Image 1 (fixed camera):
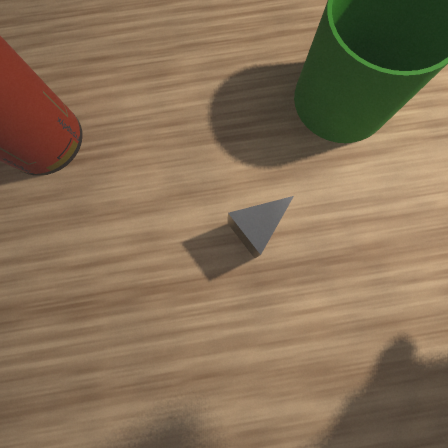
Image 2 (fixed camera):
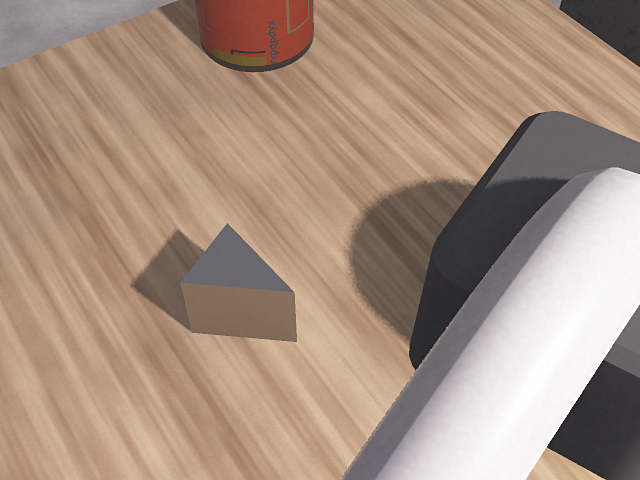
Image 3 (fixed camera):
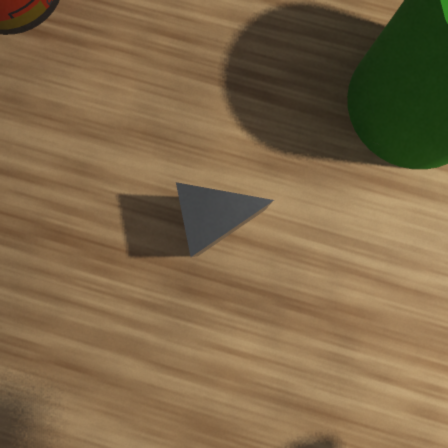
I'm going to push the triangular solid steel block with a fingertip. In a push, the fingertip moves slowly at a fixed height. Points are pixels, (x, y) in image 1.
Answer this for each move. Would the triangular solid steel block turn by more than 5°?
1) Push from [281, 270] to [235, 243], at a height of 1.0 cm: Yes.
